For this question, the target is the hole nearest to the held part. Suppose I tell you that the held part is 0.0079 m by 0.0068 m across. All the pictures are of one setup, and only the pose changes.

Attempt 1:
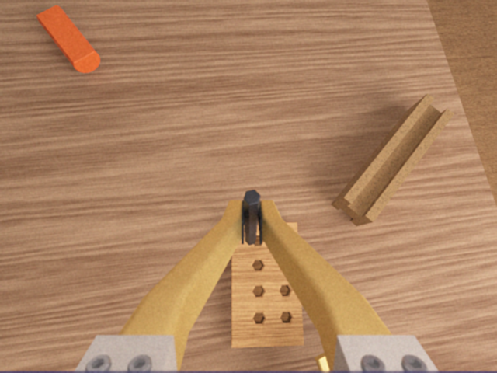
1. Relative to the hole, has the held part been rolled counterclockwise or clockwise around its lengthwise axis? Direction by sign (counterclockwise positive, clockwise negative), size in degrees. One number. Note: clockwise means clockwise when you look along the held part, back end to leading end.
12

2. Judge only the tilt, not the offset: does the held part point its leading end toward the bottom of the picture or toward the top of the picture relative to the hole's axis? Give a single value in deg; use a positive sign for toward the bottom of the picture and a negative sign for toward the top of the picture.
10

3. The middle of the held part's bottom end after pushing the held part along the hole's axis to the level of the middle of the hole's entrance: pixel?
(250, 240)

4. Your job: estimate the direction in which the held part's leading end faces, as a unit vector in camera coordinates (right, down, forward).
[0.00, 0.41, 0.91]

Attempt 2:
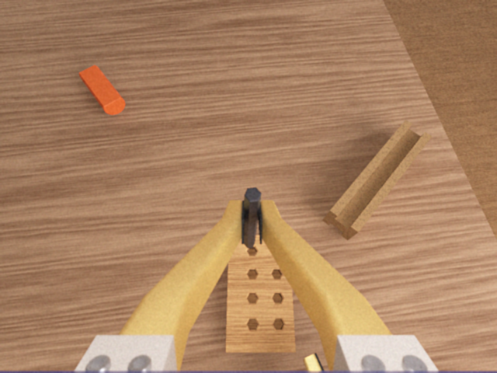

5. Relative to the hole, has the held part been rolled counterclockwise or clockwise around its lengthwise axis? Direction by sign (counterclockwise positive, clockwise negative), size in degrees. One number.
9

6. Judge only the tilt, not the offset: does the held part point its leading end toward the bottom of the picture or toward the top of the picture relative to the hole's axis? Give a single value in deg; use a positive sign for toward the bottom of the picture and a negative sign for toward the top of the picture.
2

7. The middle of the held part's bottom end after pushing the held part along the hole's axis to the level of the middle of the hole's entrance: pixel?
(249, 250)

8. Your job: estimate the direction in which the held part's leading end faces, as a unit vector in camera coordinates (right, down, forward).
[-0.02, 0.45, 0.89]

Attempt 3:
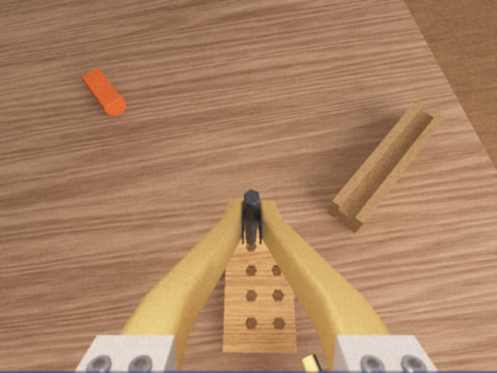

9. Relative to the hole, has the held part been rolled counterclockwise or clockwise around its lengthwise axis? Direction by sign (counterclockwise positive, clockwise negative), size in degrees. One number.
-20

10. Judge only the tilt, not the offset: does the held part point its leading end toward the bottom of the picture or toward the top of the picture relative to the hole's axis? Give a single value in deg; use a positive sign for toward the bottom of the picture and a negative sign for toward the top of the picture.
0

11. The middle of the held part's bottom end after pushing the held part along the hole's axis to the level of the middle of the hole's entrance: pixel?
(252, 244)

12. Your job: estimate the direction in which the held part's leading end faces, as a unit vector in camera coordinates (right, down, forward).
[0.00, 0.41, 0.91]

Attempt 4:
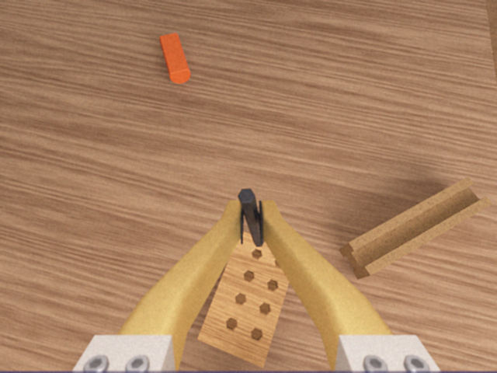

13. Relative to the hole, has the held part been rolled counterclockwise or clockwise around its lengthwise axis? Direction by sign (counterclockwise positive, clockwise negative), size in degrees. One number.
21

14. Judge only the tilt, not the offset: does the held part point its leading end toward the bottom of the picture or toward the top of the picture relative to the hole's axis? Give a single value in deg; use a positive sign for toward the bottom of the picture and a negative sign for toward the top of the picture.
2

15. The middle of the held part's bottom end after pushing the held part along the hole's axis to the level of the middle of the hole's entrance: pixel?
(258, 248)

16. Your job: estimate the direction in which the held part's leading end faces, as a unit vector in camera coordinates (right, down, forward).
[0.10, 0.43, 0.90]

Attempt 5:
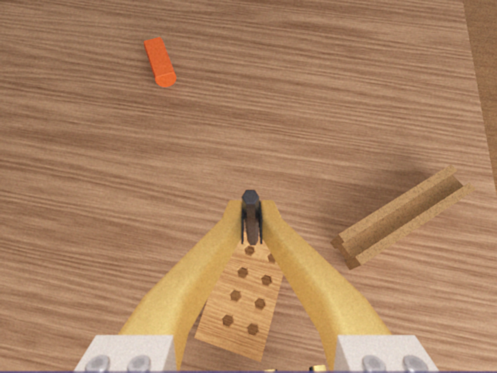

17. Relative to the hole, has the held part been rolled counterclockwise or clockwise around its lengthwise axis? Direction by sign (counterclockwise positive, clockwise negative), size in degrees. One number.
17

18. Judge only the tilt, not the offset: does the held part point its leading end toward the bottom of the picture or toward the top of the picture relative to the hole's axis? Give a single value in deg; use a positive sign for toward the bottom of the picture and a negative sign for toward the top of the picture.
0

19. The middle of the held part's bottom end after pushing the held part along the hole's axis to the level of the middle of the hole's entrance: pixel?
(252, 248)

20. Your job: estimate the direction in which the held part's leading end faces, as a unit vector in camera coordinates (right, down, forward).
[0.03, 0.41, 0.91]

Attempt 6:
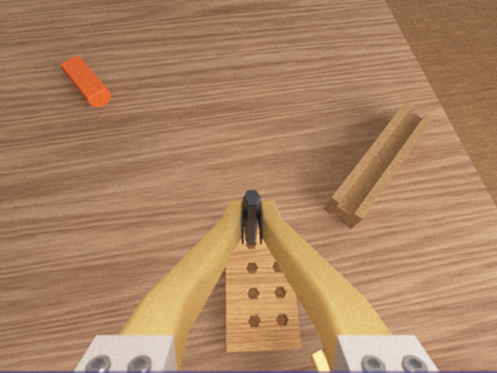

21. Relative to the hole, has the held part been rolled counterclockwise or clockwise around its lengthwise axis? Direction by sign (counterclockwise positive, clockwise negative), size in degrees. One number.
0

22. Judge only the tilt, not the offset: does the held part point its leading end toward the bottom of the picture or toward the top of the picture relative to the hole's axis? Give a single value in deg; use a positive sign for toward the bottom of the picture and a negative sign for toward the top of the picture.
0

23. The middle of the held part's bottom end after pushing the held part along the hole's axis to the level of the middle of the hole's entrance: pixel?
(250, 243)

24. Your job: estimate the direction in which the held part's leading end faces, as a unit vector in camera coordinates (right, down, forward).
[0.00, 0.41, 0.91]

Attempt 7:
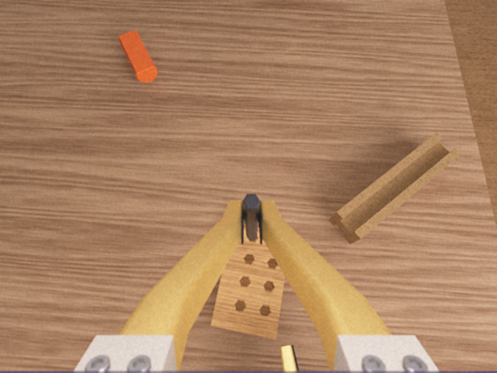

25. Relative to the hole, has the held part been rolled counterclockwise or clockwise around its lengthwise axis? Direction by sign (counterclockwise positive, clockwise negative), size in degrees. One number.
11

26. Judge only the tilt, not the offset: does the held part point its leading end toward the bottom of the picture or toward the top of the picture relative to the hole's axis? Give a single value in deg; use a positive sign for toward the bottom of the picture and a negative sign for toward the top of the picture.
0

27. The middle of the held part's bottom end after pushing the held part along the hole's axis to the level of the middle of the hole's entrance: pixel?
(251, 242)

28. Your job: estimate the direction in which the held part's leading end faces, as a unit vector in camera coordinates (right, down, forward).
[0.01, 0.35, 0.94]
